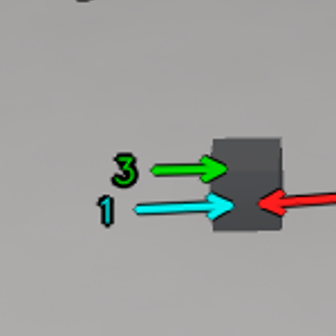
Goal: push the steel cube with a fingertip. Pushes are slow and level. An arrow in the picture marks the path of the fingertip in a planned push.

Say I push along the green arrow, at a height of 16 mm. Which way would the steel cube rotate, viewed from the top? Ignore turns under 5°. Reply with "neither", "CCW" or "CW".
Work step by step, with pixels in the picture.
The push goes from (155, 170) to (222, 168).
In the picture, it goes mostly right.
The center of mass is at (247, 184). Projected to the push's height, it's at (246, 179).
The push's line passes above the center of mass.
Pushing right, above the center of mass, turns it clockwise.
Answer: CW
